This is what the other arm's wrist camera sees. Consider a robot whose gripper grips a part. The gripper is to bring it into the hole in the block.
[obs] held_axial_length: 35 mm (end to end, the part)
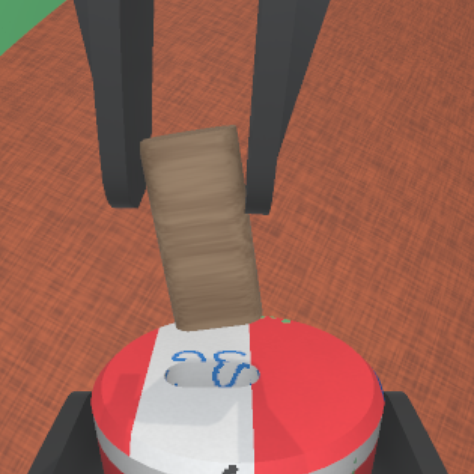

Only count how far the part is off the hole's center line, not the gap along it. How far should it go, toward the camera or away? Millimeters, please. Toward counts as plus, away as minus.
+5.2 mm
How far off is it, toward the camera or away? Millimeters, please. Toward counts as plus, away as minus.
-5.2 mm
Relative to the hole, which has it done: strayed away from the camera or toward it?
away
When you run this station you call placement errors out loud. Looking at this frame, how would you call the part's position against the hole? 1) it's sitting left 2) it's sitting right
2
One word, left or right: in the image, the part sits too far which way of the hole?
right
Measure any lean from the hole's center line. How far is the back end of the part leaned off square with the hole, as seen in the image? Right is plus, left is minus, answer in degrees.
-8°
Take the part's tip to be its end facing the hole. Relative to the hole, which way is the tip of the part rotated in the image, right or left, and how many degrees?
Right, 8 degrees
